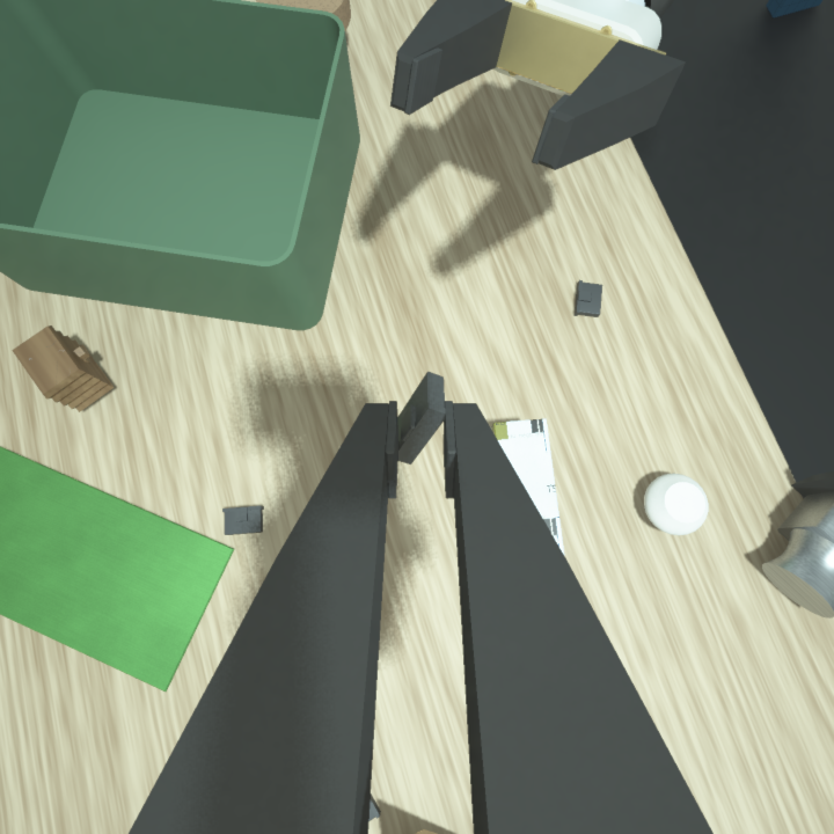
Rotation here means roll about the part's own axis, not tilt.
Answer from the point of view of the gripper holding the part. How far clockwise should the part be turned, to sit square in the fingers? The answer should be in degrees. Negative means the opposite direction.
-26
